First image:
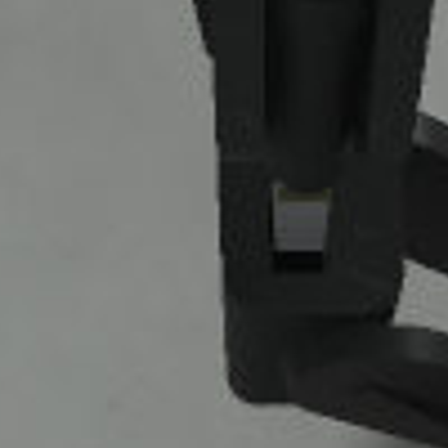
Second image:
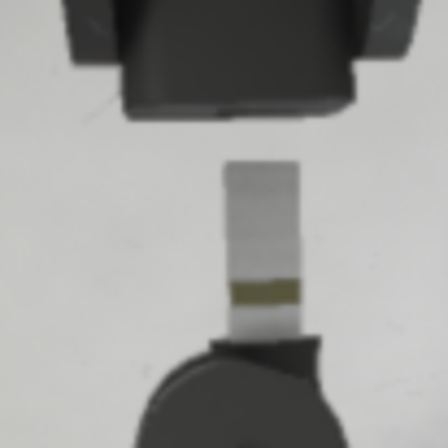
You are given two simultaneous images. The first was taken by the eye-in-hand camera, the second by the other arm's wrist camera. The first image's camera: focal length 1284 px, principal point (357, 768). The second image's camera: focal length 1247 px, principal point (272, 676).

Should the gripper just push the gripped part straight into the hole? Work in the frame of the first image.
Yes. It's lined up and straight, so push it straight in.
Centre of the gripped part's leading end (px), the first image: (297, 218)
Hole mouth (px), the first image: (296, 236)
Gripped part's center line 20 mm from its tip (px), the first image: (305, 117)
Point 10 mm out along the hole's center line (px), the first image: (299, 193)
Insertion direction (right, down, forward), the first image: [-0.09, 0.05, 1.00]
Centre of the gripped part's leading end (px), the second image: (260, 162)
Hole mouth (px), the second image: (258, 113)
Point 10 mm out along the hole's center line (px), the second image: (261, 220)
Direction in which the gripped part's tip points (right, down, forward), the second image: [-0.03, -0.94, -0.34]
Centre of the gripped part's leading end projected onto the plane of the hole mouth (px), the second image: (258, 113)
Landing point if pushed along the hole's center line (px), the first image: (296, 236)
